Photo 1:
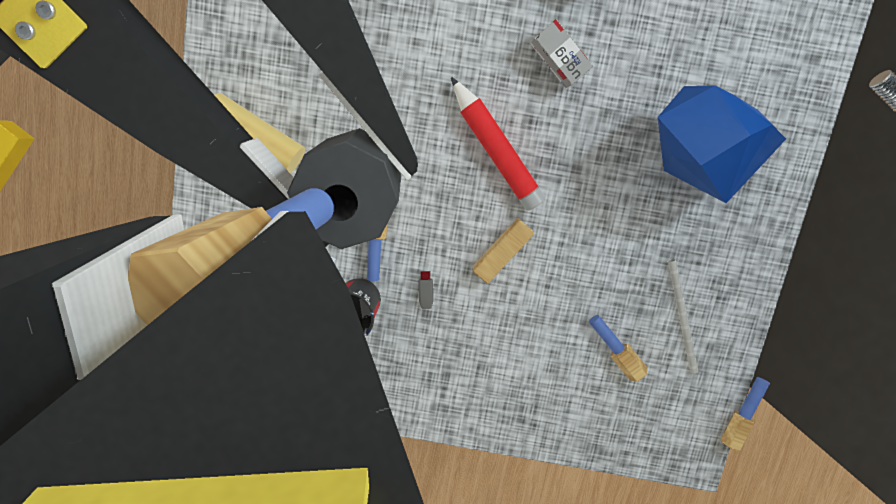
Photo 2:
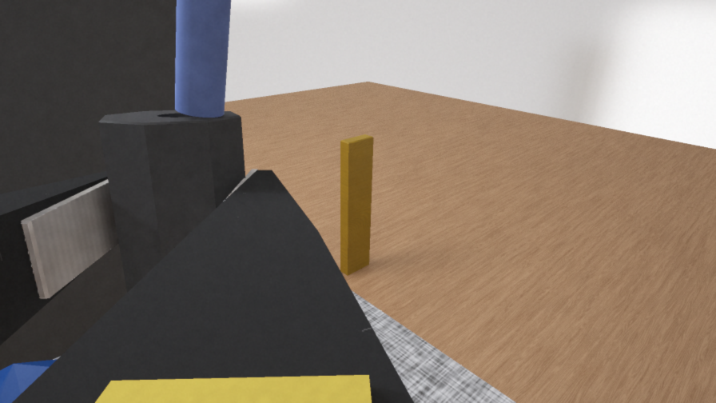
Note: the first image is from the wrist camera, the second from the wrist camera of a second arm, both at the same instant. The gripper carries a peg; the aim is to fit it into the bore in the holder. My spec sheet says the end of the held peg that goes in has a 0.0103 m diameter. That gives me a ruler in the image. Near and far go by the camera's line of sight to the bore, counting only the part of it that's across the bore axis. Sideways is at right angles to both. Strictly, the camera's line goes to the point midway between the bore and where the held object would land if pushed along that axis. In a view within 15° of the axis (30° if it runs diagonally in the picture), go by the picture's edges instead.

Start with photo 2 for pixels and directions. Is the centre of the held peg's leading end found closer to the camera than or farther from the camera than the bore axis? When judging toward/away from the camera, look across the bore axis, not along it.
closer
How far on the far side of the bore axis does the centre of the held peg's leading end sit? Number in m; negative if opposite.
-0.0050
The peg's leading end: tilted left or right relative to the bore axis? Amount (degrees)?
left, 7°
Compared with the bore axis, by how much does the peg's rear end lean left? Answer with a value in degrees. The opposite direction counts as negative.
-7
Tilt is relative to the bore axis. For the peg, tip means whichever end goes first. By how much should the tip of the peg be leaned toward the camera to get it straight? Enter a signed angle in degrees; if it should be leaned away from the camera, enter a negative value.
10°
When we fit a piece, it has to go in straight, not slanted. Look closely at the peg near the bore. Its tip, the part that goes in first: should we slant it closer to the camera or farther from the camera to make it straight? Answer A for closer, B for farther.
A
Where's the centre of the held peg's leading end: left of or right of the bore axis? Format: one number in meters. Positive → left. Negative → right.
-0.0039
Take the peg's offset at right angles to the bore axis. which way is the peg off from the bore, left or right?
right
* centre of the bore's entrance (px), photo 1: [339, 202]
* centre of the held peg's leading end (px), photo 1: [315, 206]
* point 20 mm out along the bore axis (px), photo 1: [328, 220]
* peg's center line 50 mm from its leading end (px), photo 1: [214, 268]
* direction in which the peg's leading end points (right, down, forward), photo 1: [0.15, -0.32, 0.94]
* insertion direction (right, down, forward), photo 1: [-0.06, -0.31, 0.95]
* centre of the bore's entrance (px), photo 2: [182, 115]
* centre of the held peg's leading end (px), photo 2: [199, 110]
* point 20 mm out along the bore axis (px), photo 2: [171, 21]
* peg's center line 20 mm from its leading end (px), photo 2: [203, 14]
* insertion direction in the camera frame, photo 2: [-0.01, 0.96, 0.29]
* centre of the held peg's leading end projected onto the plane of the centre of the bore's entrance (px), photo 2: [200, 116]
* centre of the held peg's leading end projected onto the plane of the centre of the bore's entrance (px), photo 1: [316, 205]
